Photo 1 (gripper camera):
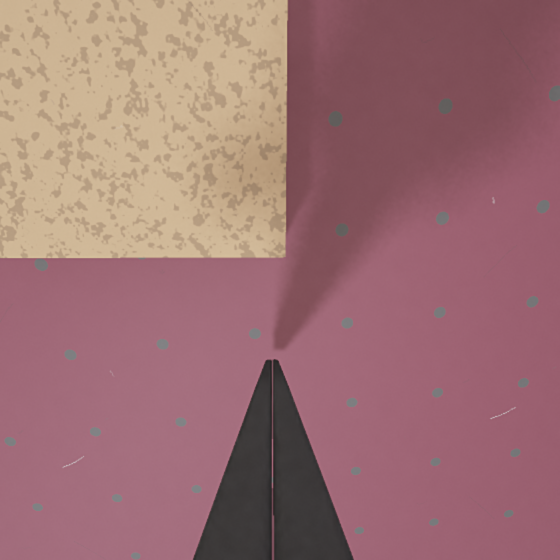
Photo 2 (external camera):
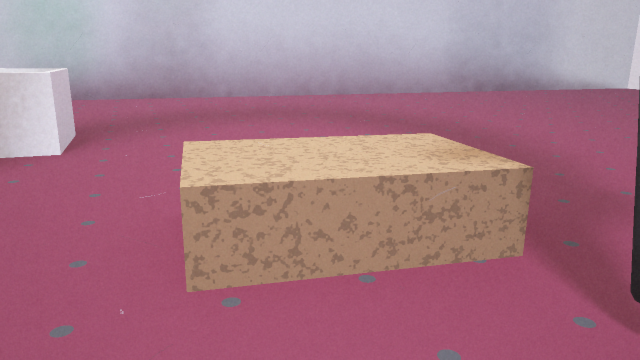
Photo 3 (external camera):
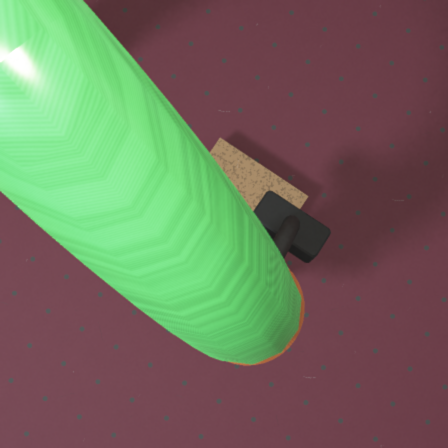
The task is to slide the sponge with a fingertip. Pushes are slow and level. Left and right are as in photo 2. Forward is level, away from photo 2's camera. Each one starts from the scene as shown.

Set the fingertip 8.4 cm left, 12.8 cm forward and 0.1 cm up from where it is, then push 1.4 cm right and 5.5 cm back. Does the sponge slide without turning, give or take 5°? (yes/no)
yes

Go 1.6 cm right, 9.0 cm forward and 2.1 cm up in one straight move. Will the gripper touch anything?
No.

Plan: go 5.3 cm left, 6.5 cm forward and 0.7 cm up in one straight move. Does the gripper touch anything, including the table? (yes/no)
yes

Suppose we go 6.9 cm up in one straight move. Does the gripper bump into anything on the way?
No.

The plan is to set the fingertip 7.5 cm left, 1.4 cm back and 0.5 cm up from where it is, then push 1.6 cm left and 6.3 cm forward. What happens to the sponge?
It slides, and turns clockwise by about 15° (seen from above).

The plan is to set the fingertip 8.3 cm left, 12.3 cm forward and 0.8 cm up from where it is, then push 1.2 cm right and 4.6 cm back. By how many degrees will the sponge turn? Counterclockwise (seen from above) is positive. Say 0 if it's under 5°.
0

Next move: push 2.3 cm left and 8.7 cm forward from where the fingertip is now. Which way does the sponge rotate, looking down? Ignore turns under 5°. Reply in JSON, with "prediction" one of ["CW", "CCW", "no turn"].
{"prediction": "CCW"}
